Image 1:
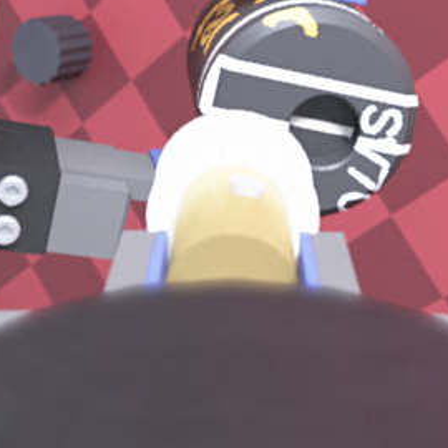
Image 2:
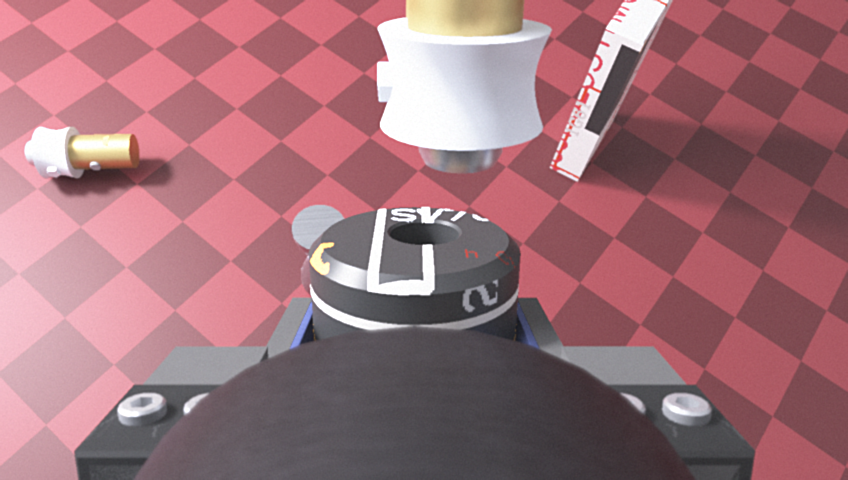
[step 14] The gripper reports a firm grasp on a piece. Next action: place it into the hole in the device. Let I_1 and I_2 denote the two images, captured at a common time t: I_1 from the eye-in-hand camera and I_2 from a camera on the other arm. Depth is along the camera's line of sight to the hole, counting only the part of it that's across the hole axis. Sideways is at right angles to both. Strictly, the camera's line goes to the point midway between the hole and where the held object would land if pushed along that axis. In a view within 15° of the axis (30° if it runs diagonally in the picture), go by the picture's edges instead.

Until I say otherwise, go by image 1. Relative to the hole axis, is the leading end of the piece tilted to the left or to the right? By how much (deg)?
5° right

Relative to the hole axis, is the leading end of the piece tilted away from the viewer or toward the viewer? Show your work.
Leading end at (233, 175)
30 mm back along its center line: (232, 241)
If it were straight, that would be at (253, 245)
The difference has a component of 11.8 px toward the viewer
At about 6.57 px/mm, that's 11.8 / 6.57 = 1.8 mm
Its back end leans asin(1.8 / 30) = 3° that way, so its leading end points away from the viewer
Answer: Away

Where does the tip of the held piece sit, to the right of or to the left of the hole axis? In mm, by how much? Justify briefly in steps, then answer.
Leading end at (233, 175), hole at (324, 132)
Gap along the axis ≈ 19.0 mm
Pushed straight in, it lands at (223, 141)
Its miss has a component of 95.6 px to the left
Scale that way ≈ 5.42 px/mm
Offset = 95.6 / 5.42 = 17.6 mm
Answer: 17.6 mm left
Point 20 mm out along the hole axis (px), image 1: (345, 167)
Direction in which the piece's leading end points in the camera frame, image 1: [0.00, -0.27, 0.96]
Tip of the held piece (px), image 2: (460, 160)
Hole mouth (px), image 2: (424, 231)
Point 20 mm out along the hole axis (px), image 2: (425, 131)
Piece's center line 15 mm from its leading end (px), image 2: (463, 66)
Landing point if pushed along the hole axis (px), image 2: (457, 267)
